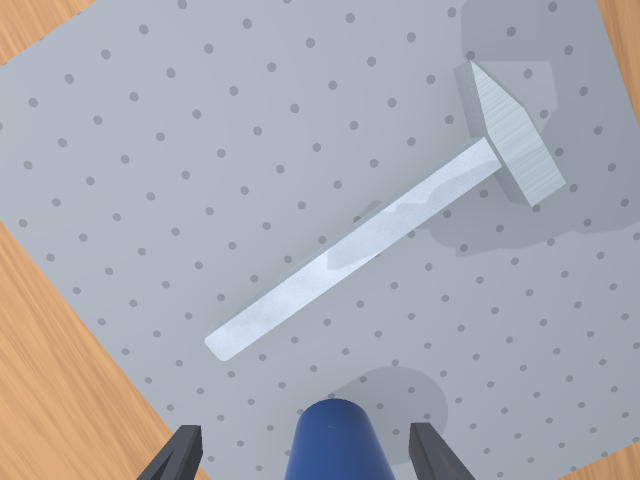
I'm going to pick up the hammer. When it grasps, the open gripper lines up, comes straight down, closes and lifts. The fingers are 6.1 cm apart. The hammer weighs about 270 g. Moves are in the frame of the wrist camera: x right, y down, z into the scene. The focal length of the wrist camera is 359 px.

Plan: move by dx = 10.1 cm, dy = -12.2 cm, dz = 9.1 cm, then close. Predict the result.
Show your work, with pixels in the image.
Open fingertips: (441, 122) and (551, 124)
Their height above the table: 0.9 cm
Way in: clear.
The fingers overlap it by 1.3 cm from their tips.
Width at the pads: 2.9 cm
Once gripped, the pads press on it about 10° from head-on.
Weight: about 270 g
Center of mass: (484, 159), 2.0 cm horizontally from the middle of where it's gripped
The pads can hold that.
Answer: It's held firmly, and lifts cleanly.
